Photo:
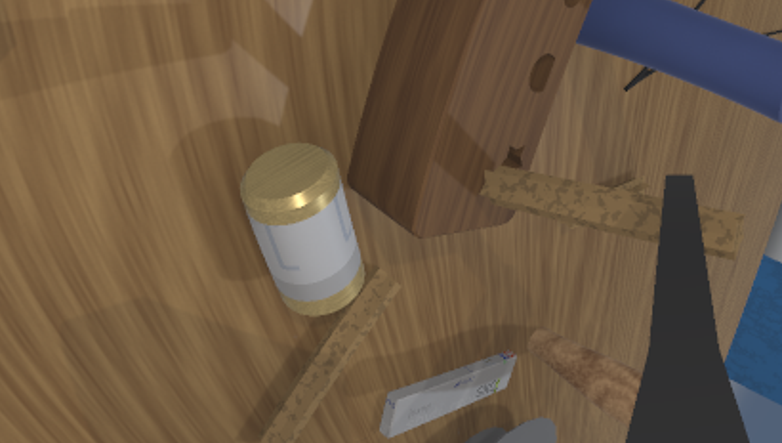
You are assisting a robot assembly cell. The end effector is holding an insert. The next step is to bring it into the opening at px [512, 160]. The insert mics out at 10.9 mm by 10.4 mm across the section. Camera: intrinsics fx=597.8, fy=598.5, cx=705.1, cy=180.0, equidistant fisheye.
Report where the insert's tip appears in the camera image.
[492, 184]
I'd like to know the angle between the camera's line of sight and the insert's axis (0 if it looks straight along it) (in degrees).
53°
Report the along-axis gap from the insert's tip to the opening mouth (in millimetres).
2 mm
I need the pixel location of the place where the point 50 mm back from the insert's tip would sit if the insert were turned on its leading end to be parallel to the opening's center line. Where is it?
[643, 269]
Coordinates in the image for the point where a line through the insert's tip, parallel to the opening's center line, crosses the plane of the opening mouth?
[486, 180]
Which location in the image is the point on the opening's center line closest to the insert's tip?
[518, 164]
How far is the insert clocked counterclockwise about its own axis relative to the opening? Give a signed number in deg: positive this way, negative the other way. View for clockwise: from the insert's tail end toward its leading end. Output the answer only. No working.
9
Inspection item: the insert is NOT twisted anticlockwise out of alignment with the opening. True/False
False
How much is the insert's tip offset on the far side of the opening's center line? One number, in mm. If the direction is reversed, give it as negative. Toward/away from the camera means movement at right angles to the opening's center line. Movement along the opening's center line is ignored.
-7
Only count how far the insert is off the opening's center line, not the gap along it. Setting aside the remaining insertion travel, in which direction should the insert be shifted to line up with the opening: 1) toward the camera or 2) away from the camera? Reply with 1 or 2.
2
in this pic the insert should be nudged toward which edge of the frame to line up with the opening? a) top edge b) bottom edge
a
